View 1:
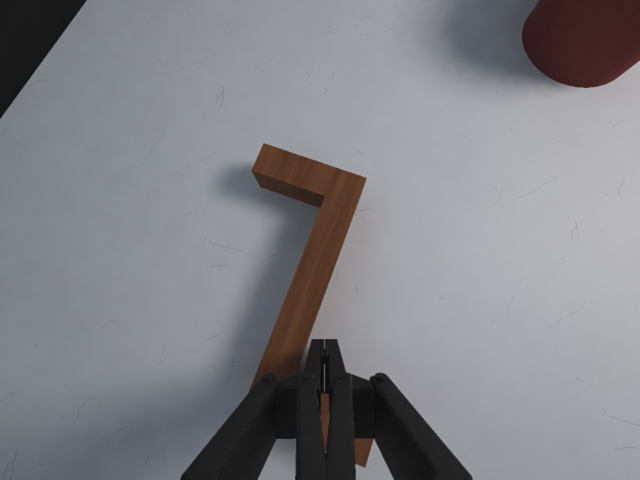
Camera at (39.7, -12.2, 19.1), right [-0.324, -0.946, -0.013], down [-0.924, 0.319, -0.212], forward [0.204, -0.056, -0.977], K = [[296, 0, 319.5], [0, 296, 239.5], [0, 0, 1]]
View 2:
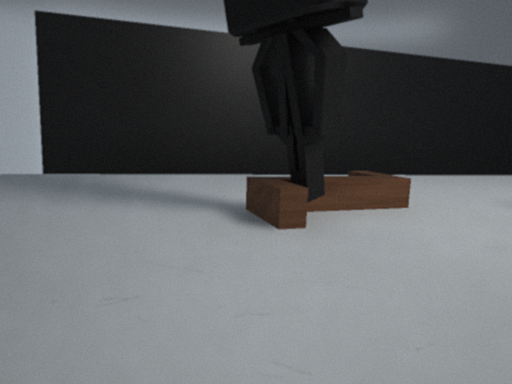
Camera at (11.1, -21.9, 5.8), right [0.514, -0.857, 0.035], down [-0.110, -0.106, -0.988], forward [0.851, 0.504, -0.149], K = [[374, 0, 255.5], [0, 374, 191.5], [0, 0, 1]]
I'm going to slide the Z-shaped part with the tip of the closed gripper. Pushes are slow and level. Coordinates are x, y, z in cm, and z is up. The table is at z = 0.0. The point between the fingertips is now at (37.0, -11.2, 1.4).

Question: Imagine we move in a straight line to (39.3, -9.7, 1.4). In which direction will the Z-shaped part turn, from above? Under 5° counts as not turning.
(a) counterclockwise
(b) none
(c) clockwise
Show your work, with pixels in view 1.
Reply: The push goes from (324, 355) to (287, 325).
In view 1, it goes mostly left.
The center of mass is at (309, 287).
The push's line passes below the center of mass.
Pushing left, below the center of mass, turns it clockwise.
Answer: c

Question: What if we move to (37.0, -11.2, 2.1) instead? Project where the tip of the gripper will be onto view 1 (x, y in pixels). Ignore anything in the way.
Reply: (324, 358)

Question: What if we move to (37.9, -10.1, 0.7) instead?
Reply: (300, 345)

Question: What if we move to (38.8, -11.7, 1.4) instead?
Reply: (321, 321)
